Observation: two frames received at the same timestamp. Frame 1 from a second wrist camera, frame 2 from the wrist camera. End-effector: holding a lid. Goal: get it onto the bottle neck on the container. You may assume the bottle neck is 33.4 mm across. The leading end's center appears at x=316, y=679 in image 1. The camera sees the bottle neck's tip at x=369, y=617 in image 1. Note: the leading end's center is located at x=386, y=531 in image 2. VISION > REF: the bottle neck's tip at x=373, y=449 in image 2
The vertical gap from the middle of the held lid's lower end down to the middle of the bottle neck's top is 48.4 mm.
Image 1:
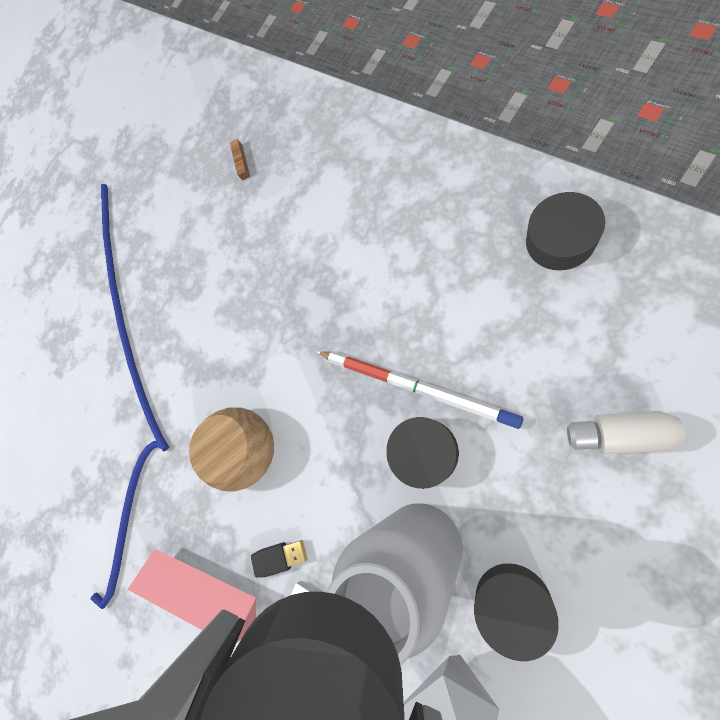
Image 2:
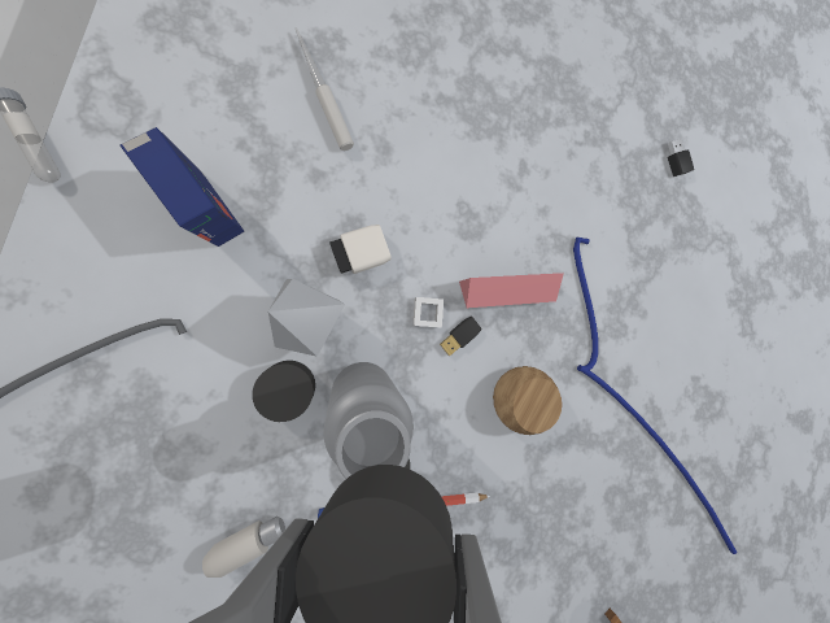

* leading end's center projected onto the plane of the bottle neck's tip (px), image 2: x=373, y=460
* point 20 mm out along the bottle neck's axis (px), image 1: x=350, y=643
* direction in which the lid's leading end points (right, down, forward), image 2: [0.06, 0.08, 1.00]
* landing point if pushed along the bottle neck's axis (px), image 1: x=373, y=604
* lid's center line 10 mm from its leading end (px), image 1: x=309, y=712
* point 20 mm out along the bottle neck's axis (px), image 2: x=378, y=470
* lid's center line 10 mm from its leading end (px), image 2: x=381, y=555
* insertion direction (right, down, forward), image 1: [0.30, 0.19, 0.94]
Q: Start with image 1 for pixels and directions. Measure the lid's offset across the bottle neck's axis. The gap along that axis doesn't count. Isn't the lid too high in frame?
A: Yes
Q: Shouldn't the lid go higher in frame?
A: No
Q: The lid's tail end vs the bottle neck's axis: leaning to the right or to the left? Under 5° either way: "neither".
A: right
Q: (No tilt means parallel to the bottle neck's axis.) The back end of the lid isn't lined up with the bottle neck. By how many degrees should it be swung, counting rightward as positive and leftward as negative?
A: -14°
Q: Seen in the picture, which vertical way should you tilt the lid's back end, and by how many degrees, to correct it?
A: Up, 7°
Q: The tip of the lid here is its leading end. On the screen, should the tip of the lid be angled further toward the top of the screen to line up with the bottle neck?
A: No
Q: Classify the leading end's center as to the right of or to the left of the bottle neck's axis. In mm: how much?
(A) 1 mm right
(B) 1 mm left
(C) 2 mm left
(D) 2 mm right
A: D
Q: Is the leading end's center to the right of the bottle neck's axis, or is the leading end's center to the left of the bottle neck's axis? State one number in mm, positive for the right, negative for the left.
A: +2
